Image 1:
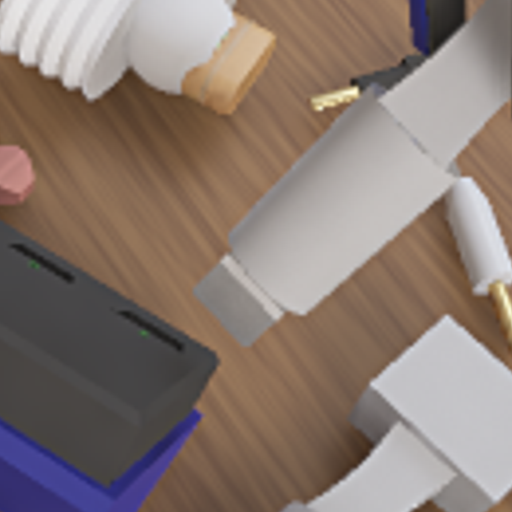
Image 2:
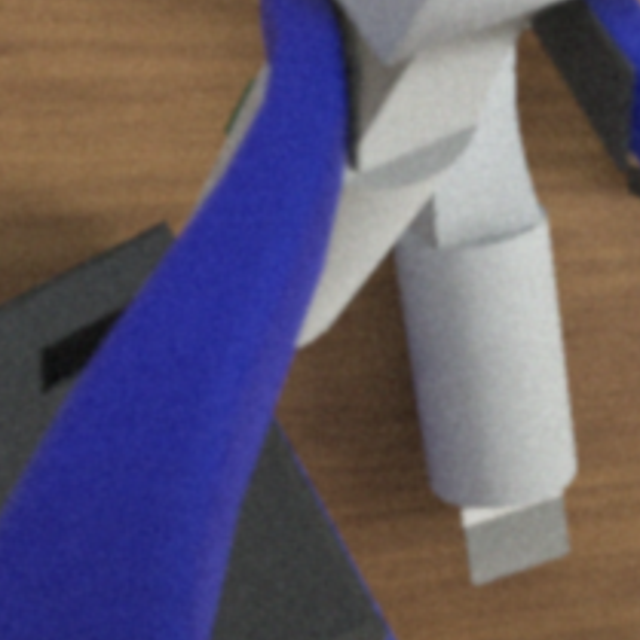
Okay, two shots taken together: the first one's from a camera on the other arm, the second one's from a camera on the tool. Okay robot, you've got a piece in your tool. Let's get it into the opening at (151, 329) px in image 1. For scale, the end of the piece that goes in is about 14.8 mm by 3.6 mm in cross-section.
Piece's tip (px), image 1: (220, 318)
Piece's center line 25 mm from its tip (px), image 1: (317, 225)
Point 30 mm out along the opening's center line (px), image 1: (223, 196)
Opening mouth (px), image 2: (98, 342)
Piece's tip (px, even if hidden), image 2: (227, 323)
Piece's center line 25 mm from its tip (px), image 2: (295, 215)
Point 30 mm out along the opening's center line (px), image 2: (74, 237)
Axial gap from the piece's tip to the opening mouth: 12 mm
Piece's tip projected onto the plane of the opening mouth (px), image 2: (228, 362)
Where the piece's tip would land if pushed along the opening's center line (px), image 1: (190, 372)
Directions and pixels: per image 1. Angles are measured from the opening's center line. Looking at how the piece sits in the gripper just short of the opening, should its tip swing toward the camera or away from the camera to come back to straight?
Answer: Its tip should swing 6.6° toward the camera.
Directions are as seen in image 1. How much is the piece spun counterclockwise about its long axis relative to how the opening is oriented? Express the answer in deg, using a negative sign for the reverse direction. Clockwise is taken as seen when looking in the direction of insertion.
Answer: +1.7
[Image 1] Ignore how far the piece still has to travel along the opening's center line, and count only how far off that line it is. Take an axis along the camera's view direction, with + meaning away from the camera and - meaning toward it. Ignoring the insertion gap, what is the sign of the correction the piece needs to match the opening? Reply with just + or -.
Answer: +
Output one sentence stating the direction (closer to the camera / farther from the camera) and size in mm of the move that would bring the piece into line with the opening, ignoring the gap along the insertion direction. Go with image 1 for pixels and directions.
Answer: Move it 11 mm farther from the camera.
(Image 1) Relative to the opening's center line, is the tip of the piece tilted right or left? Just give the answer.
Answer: Left
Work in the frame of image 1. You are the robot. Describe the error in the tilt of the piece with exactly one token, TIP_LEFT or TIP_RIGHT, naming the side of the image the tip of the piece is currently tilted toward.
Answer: TIP_LEFT
